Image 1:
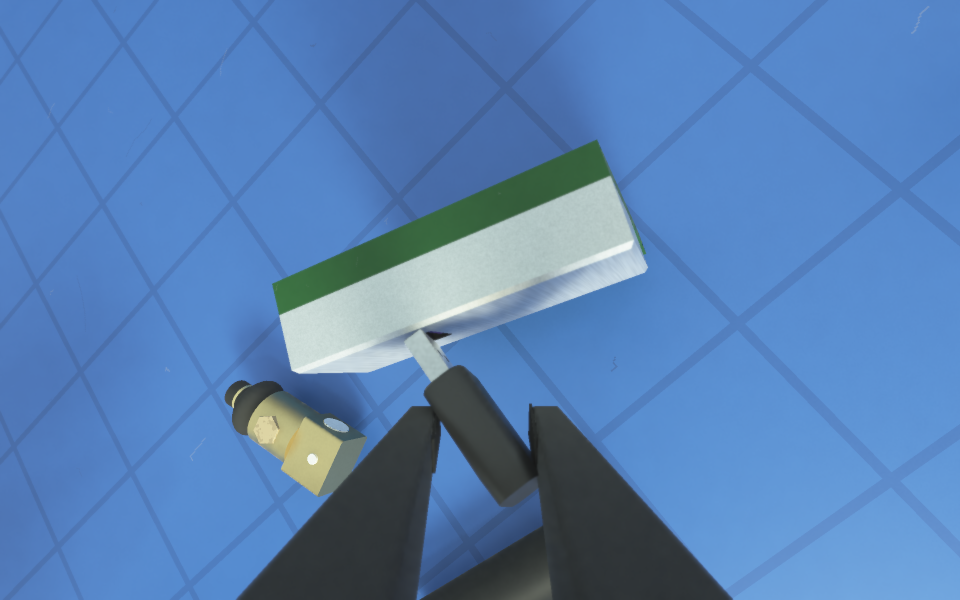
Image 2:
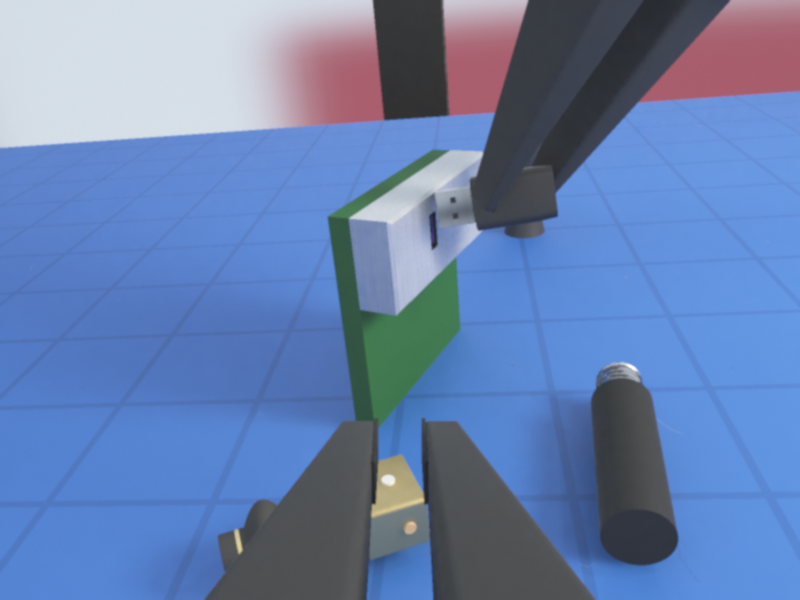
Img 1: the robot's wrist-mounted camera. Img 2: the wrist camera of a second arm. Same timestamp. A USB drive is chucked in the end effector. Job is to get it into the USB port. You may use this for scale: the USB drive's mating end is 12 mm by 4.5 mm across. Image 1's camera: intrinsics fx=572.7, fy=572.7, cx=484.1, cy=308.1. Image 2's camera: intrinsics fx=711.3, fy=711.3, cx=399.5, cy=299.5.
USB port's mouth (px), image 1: (432, 336)
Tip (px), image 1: (420, 342)
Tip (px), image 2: (437, 210)
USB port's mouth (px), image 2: (433, 230)
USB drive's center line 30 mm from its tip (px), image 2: (528, 195)
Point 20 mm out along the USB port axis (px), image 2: (489, 236)
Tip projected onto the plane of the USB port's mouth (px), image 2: (432, 209)
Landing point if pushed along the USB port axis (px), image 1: (418, 334)

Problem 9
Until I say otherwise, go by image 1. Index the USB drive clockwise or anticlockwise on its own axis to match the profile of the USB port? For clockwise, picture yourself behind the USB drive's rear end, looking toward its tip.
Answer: Anticlockwise

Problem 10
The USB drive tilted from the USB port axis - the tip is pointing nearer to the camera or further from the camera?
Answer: Further

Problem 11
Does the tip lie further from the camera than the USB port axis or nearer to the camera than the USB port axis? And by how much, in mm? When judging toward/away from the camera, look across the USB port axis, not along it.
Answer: Nearer, 7 mm

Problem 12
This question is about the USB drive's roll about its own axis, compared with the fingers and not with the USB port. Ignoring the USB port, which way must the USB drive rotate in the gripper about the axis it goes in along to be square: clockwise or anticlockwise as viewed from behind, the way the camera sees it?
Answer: clockwise

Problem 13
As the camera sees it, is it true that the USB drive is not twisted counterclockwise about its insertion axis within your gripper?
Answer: No

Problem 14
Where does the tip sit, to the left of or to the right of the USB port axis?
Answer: Left
